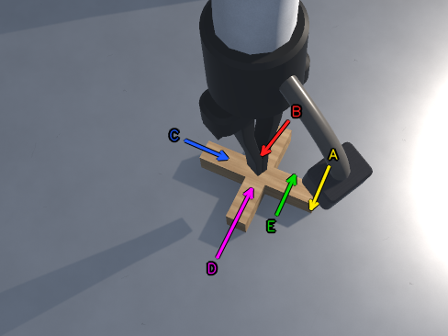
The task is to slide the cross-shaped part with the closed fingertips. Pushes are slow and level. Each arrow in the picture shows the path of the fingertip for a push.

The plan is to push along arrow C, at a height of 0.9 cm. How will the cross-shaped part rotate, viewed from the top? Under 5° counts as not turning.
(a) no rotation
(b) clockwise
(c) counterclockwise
a

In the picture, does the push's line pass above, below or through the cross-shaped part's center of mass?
Through it

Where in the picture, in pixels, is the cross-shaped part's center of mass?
(259, 176)

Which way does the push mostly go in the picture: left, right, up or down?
right

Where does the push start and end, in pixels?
From (185, 140) to (226, 158)
